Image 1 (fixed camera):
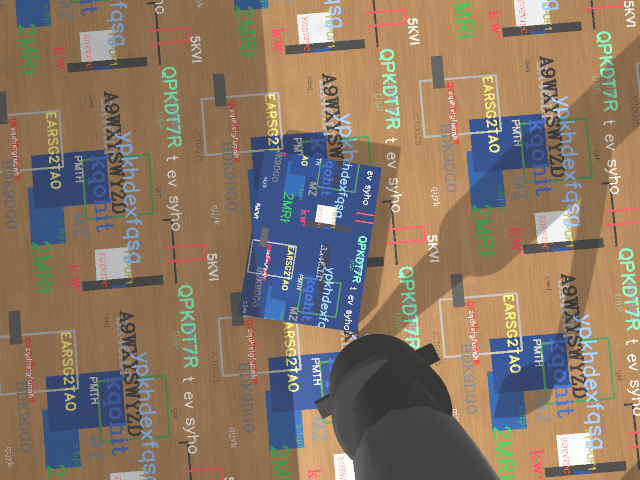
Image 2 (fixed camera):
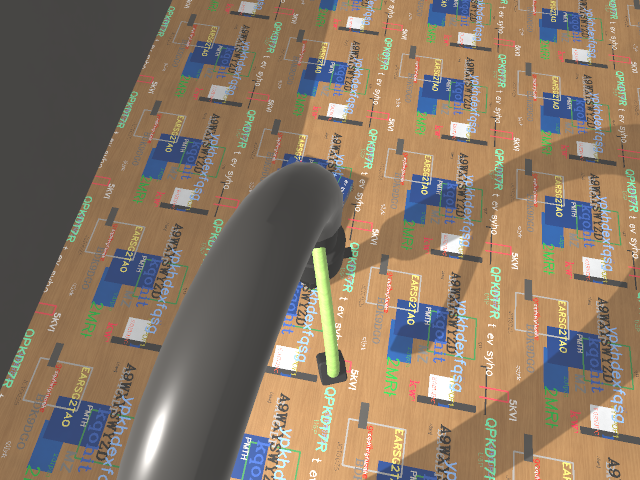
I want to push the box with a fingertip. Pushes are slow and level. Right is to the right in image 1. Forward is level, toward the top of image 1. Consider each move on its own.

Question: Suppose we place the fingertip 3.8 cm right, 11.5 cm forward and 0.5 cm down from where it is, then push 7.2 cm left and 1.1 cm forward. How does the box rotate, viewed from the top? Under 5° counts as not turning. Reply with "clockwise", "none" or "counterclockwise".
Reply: counterclockwise

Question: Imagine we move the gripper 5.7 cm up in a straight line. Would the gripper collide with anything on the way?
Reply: No.

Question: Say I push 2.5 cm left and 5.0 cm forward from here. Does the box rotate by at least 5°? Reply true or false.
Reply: false

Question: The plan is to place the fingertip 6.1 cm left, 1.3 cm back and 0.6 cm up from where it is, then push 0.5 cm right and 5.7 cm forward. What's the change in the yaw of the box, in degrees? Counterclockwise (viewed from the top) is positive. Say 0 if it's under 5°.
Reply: 0

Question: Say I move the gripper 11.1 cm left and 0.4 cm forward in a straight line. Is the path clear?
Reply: Yes.

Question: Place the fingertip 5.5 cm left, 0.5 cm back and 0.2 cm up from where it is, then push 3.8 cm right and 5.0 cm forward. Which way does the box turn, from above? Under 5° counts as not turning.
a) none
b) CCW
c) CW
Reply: b
